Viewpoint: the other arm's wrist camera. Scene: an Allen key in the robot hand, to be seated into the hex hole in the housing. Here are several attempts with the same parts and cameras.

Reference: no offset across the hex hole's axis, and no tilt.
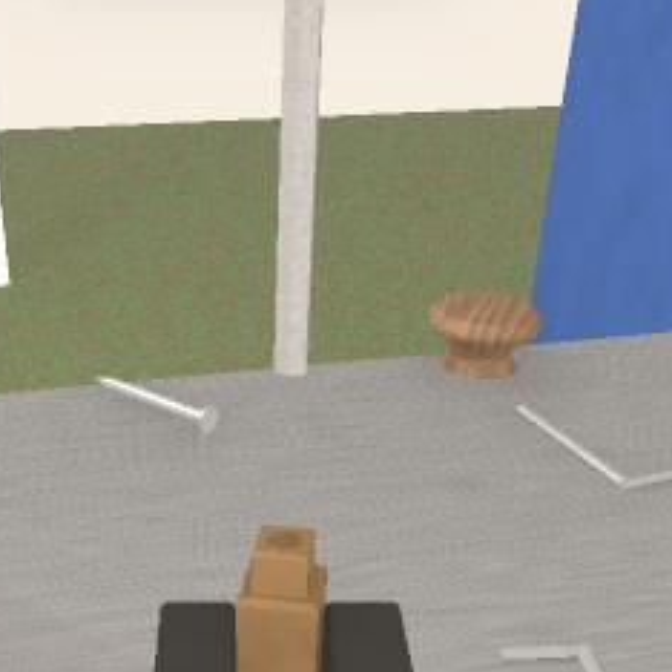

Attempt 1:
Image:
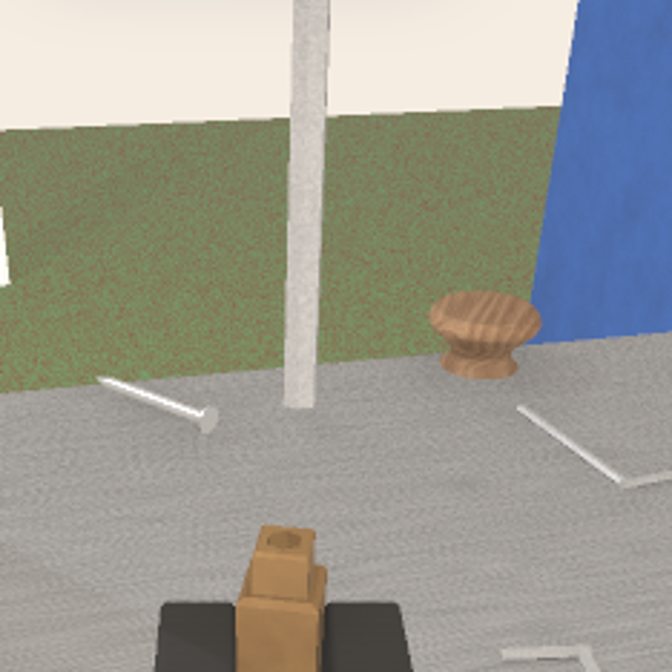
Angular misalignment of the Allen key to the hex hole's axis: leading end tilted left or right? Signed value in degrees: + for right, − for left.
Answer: 1
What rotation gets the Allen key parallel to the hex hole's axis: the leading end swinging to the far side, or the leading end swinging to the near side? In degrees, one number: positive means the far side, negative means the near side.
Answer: 7
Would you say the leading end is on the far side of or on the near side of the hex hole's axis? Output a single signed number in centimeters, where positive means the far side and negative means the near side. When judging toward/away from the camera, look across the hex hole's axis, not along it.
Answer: 0.05
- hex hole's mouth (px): (284, 540)
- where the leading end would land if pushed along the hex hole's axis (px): (294, 538)
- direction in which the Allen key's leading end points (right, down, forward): [-0.01, 0.91, 0.42]

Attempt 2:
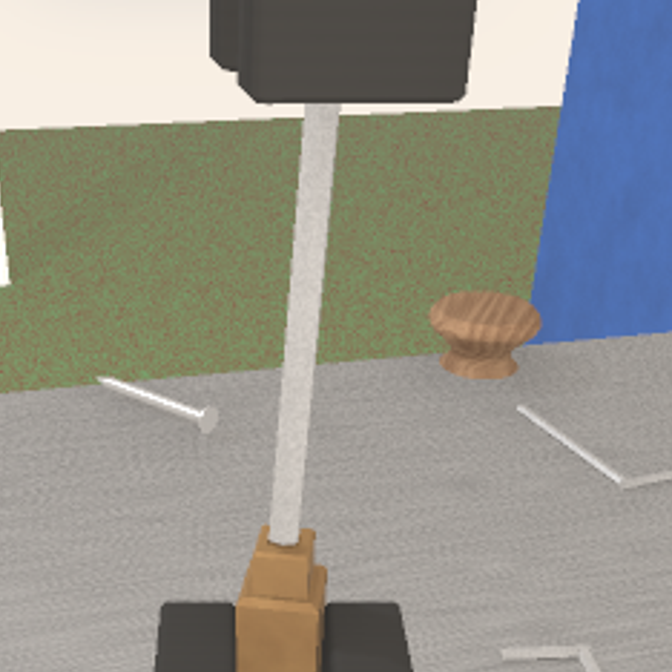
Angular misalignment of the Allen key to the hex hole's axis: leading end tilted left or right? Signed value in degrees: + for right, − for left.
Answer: -3
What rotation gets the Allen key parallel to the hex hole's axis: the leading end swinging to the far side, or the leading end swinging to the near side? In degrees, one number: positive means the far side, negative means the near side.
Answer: 10
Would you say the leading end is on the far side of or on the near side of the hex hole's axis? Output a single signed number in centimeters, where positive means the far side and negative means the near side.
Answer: -0.18
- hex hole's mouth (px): (284, 540)
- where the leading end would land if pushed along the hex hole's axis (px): (283, 548)
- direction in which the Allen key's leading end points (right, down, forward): [-0.07, 0.92, 0.38]

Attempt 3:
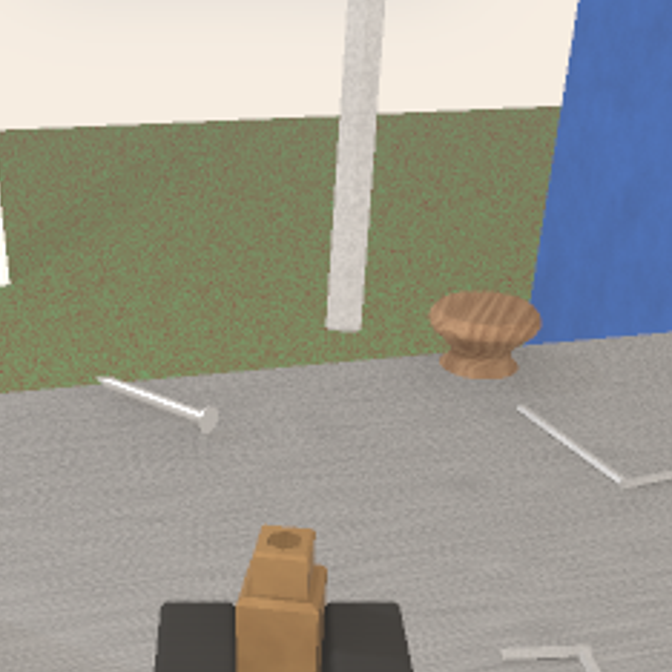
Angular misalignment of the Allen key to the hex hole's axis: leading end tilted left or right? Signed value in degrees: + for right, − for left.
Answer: -1
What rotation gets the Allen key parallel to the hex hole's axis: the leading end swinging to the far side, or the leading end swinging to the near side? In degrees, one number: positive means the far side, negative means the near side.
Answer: 14
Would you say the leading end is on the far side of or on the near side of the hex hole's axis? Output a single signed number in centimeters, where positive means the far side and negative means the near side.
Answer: -0.76
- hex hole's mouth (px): (284, 540)
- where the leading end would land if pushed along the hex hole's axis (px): (327, 579)
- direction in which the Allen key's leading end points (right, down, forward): [-0.04, 0.95, 0.31]

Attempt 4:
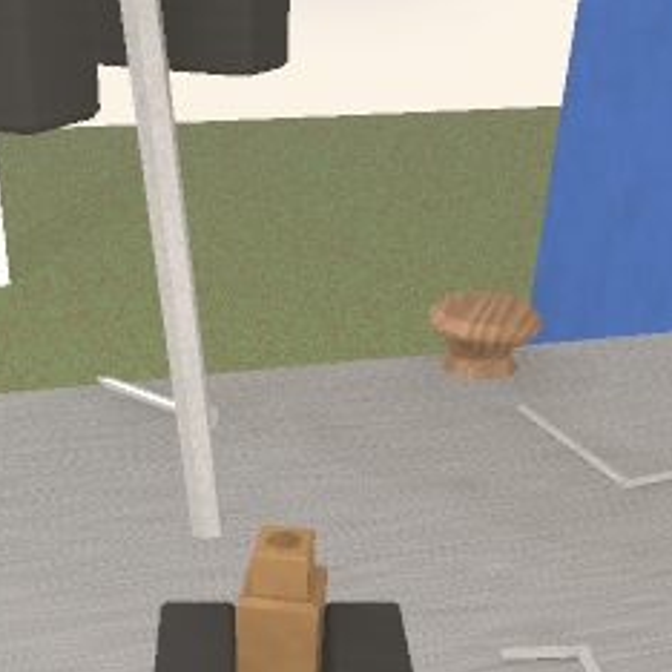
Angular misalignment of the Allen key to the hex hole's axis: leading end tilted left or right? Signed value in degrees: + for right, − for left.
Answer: 6
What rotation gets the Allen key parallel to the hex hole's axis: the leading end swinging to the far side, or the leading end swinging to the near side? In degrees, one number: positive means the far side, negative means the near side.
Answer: 4
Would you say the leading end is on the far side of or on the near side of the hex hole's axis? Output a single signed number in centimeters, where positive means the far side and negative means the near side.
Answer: -0.15
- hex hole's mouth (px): (284, 540)
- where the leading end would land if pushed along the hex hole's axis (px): (208, 546)
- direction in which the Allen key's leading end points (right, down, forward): [0.10, 0.88, 0.47]

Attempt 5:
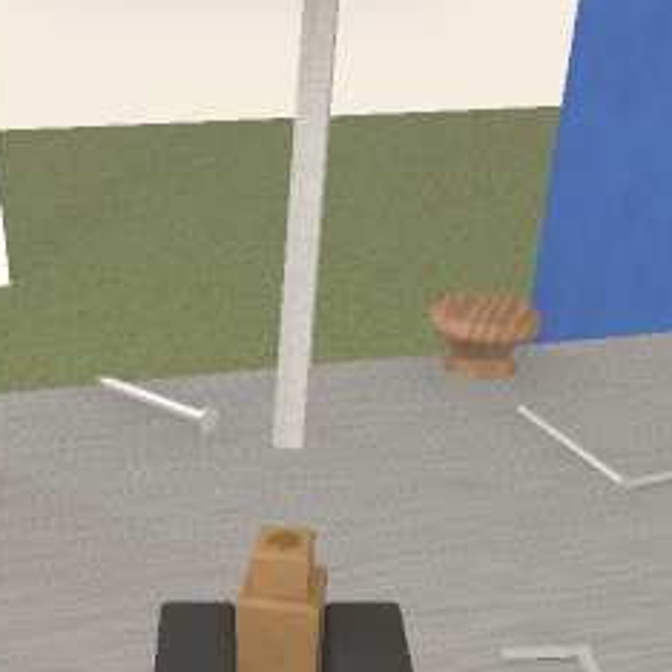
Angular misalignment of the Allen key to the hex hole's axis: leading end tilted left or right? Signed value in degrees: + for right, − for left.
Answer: -2
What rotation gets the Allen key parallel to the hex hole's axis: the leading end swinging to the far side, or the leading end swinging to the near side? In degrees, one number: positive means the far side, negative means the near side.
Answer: 15
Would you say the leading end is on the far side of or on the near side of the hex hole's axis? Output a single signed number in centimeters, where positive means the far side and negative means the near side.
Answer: 0.02
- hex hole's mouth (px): (284, 540)
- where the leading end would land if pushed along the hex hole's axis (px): (285, 539)
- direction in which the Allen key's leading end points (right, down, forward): [-0.06, 0.96, 0.29]

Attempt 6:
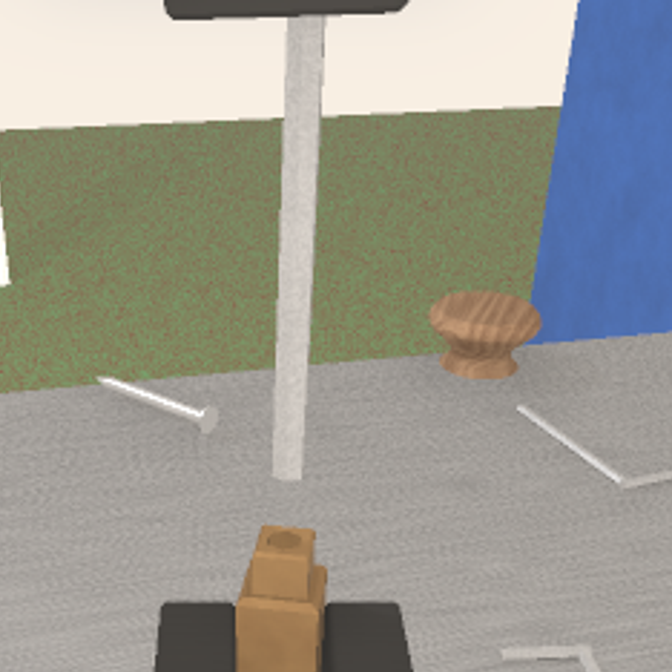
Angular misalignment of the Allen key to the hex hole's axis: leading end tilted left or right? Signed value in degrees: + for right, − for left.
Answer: 0
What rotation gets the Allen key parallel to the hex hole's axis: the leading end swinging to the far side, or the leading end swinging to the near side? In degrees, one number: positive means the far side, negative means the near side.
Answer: 2
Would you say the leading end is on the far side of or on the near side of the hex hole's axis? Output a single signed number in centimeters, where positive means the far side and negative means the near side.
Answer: -0.15
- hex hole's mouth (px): (284, 540)
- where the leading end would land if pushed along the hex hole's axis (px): (285, 547)
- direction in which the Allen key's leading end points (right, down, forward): [-0.01, 0.87, 0.49]
